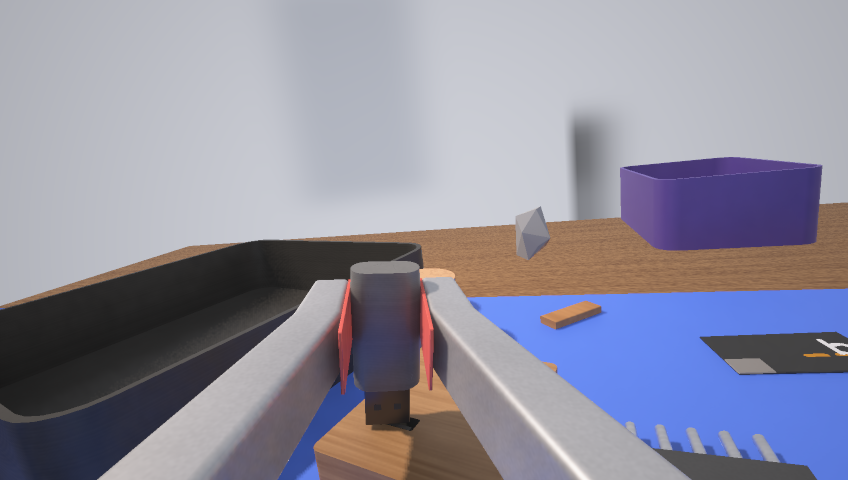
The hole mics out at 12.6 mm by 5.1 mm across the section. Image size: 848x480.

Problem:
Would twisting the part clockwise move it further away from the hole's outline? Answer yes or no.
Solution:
No
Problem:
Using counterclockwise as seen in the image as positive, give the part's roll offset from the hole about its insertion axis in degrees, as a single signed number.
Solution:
34.8
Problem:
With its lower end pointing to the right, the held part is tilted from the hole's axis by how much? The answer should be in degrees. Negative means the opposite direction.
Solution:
-6.3
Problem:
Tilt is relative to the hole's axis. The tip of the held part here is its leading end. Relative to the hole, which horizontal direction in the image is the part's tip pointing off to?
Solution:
Left
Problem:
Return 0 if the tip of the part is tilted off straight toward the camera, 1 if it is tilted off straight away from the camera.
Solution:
1
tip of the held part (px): (387, 418)
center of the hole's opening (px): (397, 420)
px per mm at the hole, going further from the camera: 2.2
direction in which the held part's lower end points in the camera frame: [-0.01, 0.96, 0.29]
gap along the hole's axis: 1.0 mm
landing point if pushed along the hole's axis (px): (388, 422)
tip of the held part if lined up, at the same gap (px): (396, 417)
